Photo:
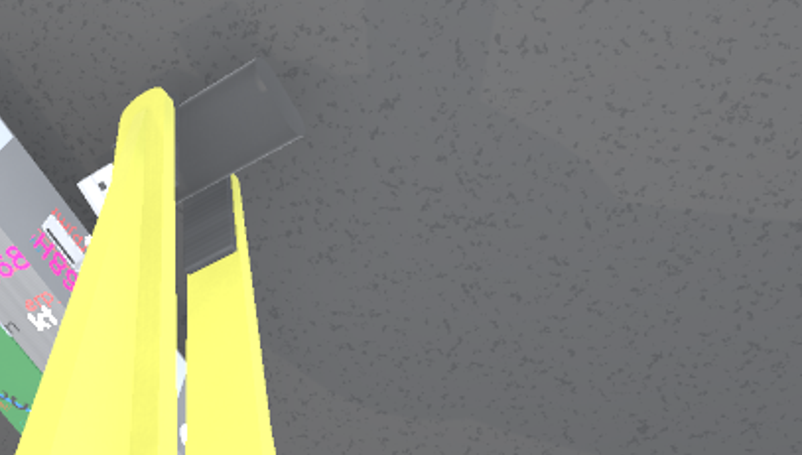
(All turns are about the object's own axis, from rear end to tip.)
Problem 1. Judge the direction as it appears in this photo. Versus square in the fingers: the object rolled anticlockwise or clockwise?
clockwise

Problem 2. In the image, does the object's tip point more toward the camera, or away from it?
away
